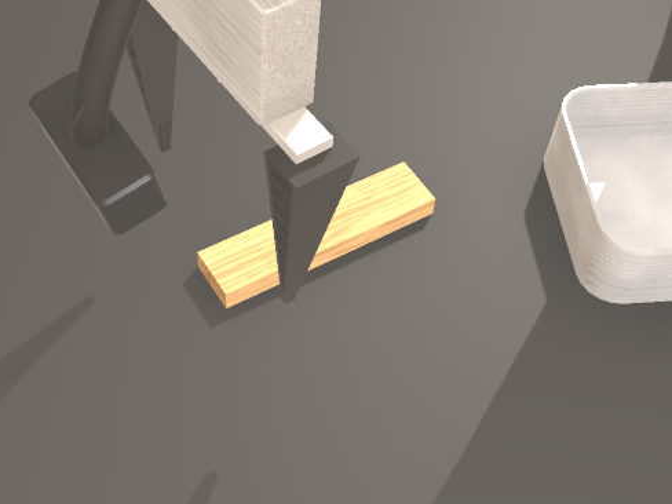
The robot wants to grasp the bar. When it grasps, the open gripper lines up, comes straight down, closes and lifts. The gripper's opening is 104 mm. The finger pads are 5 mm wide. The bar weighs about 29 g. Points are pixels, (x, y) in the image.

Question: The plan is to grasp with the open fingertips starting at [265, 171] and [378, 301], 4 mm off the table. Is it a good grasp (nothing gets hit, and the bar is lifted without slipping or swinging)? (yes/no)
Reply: yes
